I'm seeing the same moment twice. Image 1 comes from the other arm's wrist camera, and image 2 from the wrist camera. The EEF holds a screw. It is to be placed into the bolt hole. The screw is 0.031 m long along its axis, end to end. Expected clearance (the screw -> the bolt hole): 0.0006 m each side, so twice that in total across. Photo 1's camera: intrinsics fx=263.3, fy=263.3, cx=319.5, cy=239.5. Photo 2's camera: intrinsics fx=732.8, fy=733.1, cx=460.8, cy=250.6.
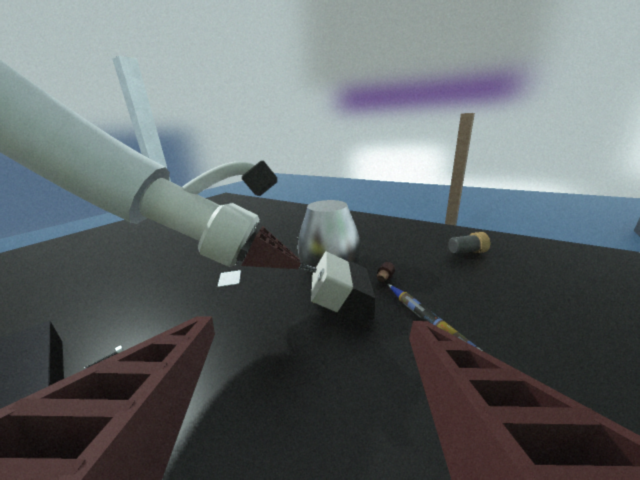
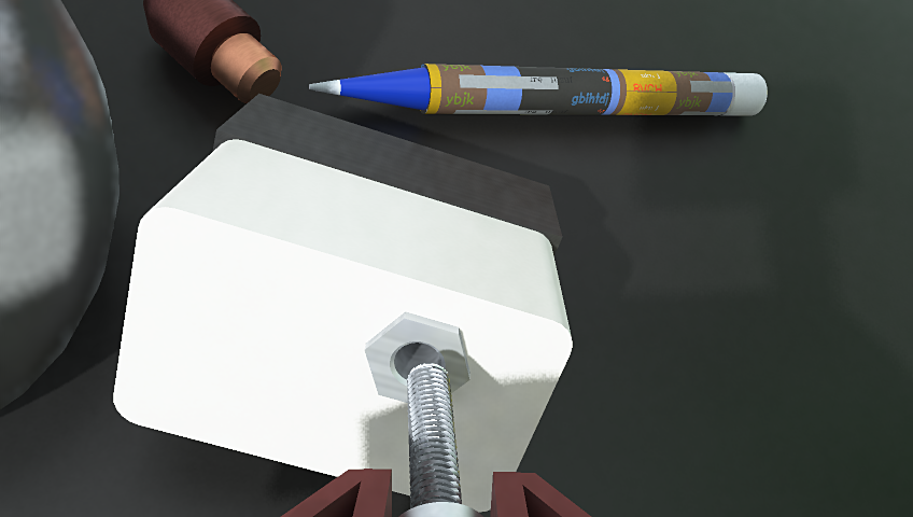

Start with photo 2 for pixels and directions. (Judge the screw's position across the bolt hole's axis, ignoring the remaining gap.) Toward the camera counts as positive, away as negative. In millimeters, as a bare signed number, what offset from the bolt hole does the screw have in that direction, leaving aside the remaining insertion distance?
3

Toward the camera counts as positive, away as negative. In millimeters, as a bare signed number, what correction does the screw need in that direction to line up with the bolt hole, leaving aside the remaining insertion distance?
-3

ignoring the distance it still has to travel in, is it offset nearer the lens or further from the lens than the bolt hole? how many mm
nearer the lens, 3 mm

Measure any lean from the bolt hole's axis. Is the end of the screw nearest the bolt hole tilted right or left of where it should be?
left

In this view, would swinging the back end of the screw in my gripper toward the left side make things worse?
No

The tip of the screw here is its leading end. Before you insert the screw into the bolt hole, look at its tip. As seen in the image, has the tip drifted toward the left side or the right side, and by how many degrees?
The left side, 6 degrees

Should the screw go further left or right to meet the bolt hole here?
left

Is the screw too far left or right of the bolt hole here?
right

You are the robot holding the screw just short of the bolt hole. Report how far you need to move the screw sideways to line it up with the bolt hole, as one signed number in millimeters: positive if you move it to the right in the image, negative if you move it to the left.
-2 mm

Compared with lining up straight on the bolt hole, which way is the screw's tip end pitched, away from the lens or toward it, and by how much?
Toward the lens, 5°
